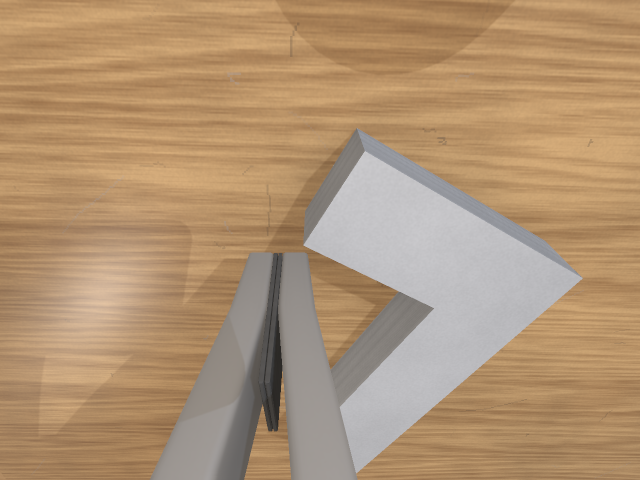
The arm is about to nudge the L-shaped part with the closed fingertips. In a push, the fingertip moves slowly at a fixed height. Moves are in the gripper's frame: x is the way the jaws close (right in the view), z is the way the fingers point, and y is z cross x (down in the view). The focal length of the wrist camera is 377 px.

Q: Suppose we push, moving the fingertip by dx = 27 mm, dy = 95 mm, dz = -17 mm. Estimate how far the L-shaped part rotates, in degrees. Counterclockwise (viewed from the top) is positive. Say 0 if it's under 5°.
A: 23

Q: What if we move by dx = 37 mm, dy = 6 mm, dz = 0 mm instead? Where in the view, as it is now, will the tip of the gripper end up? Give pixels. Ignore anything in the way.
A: (407, 294)

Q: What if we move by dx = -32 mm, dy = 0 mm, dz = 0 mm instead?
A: (165, 281)

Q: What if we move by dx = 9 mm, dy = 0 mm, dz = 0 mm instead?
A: (311, 281)

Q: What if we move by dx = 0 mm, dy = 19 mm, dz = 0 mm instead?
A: (284, 322)

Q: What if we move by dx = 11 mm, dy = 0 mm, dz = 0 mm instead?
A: (320, 281)

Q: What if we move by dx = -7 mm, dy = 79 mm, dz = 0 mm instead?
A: (276, 408)

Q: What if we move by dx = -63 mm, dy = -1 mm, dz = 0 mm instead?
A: (56, 280)
